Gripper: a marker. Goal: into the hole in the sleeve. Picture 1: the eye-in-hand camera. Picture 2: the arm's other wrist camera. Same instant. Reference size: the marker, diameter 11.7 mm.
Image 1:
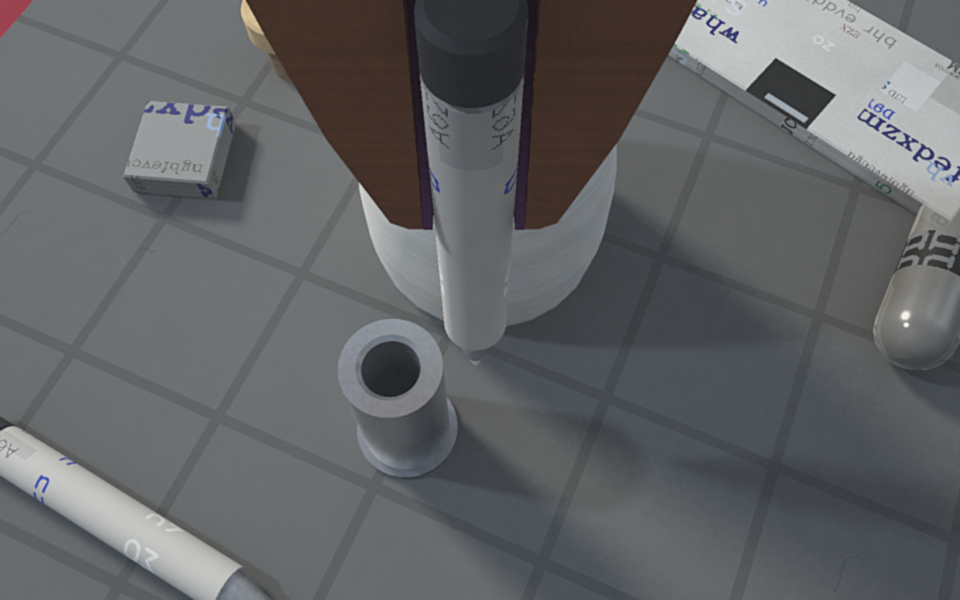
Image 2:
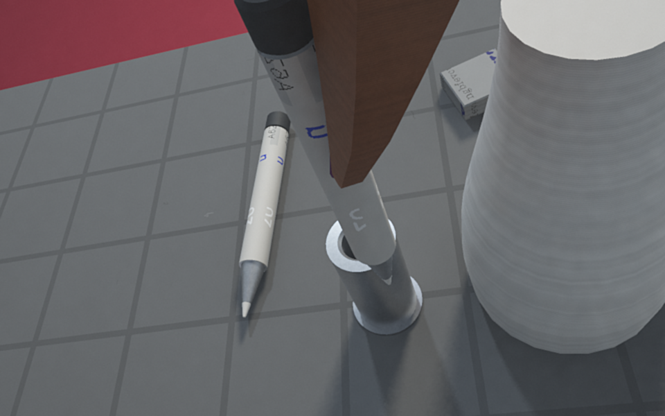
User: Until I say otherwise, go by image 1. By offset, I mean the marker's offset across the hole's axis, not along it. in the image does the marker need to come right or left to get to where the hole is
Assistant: left
